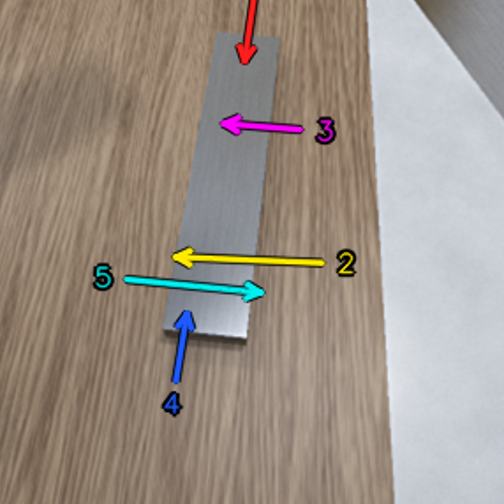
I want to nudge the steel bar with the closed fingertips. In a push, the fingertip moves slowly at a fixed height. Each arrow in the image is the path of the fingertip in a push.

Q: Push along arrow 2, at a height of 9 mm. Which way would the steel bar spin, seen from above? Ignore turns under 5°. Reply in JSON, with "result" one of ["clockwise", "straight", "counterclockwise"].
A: {"result": "clockwise"}
